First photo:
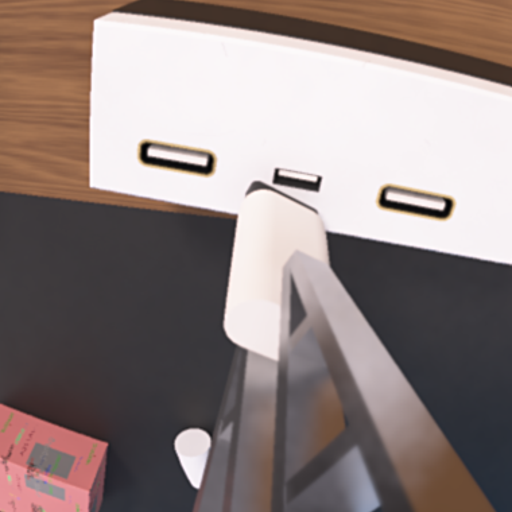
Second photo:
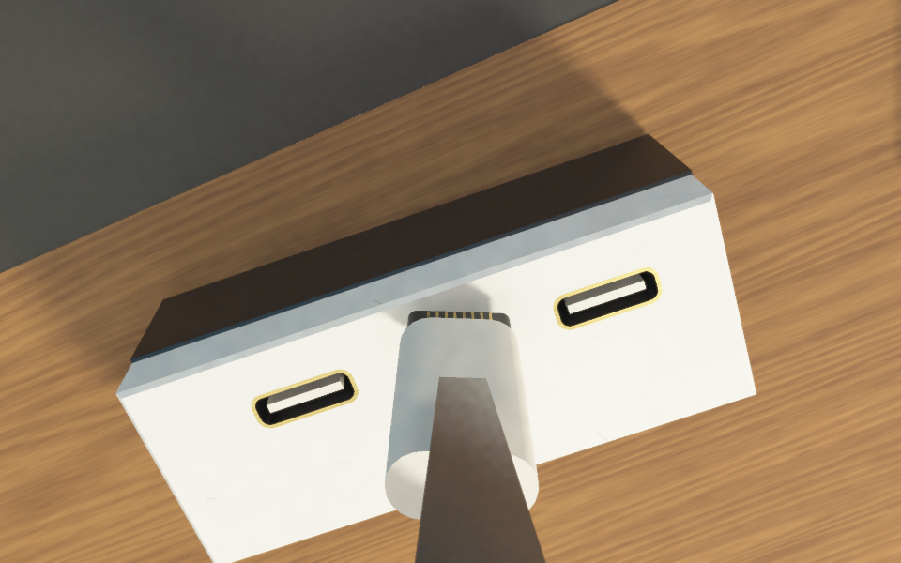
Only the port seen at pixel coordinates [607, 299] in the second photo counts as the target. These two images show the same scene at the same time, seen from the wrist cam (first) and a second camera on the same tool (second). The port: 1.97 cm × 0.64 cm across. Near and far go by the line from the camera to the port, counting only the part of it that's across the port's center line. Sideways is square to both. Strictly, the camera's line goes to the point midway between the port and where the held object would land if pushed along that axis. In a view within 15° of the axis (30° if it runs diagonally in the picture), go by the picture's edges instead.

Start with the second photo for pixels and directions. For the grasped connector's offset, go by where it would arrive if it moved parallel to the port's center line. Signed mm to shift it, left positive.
-28.5 mm

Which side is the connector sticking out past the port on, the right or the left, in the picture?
left

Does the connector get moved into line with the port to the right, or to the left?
right

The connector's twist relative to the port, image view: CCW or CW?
CW

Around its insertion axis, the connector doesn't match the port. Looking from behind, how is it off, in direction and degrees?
Clockwise by 20°

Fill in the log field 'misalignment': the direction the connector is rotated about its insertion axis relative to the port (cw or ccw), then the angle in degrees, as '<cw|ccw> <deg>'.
cw 20

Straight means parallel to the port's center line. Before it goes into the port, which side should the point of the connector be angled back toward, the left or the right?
It should be angled back toward the left.

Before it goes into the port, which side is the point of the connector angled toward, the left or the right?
It's angled toward the right.
